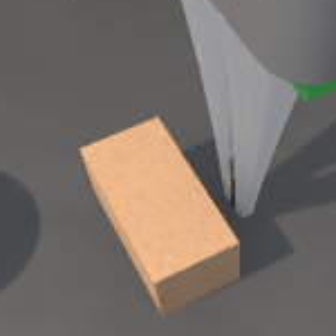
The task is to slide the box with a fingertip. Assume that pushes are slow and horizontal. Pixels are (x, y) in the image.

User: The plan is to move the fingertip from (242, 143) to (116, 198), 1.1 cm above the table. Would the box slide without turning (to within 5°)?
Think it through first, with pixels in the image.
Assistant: In the image, it goes mostly left.
The center of mass is at (160, 214). Projected to the push's height, it's at (161, 218).
The push's line passes above the center of mass.
Pushing left, above the center of mass, turns it counterclockwise.
Answer: No
